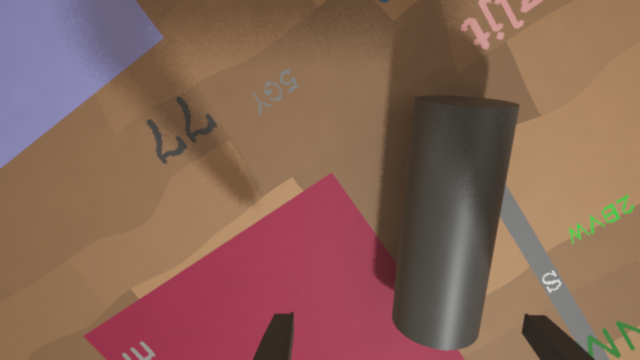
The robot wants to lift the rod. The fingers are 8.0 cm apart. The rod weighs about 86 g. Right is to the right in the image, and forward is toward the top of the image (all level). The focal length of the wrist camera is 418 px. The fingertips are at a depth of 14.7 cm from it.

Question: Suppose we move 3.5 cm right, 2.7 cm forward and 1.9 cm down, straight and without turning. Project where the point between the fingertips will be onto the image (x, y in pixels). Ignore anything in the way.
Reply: [497, 230]

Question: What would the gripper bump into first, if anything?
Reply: Nothing

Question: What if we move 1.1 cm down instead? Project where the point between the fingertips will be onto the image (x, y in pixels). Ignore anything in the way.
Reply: [402, 304]

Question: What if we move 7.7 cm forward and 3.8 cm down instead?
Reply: [402, 87]

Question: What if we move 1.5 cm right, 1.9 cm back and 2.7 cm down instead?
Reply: [428, 322]

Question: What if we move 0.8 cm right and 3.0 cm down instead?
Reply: [414, 277]

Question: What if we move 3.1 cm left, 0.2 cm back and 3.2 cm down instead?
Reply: [321, 278]
